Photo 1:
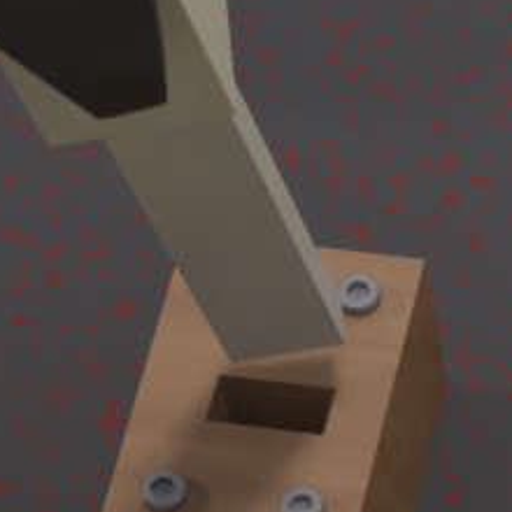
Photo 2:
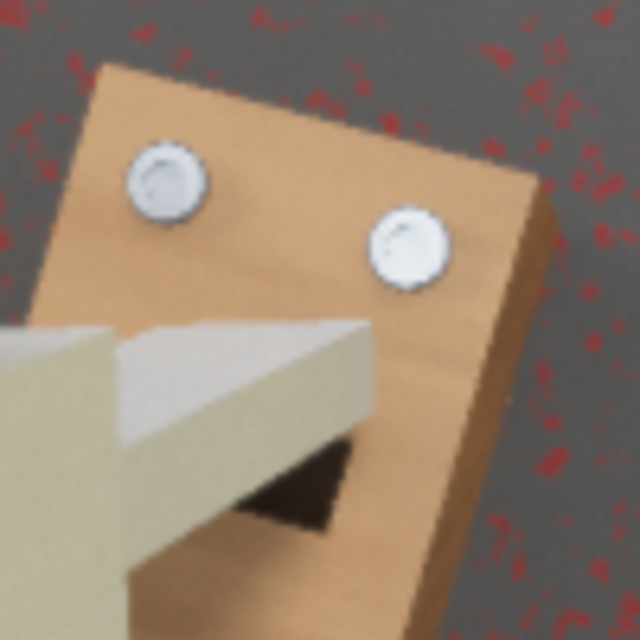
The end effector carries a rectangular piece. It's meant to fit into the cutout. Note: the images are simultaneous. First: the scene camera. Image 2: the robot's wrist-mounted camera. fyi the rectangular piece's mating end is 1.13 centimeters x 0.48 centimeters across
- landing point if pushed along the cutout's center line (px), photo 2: [282, 375]
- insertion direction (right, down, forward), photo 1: [0.02, 0.56, 0.83]

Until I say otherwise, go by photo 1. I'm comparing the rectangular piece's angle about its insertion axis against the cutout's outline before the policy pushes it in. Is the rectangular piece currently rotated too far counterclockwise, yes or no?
Yes.

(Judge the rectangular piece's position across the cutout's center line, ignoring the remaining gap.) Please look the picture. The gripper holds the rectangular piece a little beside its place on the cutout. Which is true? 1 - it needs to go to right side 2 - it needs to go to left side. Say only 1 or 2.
2

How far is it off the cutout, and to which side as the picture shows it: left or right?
3 mm to the right
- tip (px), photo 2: [268, 368]
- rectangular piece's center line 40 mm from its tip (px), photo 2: [72, 467]
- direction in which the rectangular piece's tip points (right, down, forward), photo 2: [0.31, -0.18, 0.93]
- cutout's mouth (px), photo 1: [270, 404]
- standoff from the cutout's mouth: 6 mm
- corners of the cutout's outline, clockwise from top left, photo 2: [147, 382], [355, 440], [326, 536], [120, 477]
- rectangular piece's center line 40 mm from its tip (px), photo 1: [194, 158]

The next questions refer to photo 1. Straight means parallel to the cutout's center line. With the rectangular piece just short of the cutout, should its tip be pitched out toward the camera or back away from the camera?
Out toward the camera

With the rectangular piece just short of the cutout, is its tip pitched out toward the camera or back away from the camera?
Back away from the camera
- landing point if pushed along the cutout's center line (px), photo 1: [293, 363]
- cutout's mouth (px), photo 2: [236, 458]

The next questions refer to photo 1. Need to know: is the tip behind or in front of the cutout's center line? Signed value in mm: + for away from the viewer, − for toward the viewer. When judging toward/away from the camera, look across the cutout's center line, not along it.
+4

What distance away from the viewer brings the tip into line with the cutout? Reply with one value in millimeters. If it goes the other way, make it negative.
-4

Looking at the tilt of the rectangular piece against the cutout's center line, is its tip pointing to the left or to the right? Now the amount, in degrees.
right, 6°

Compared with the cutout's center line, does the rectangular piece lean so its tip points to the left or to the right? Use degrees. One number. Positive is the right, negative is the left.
+6
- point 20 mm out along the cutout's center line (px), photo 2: [180, 441]
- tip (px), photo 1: [285, 331]
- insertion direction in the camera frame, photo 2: [0.23, -0.01, 0.97]
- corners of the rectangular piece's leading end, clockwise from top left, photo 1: [226, 318], [340, 299], [345, 344], [231, 363]
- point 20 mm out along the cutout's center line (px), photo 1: [241, 292]
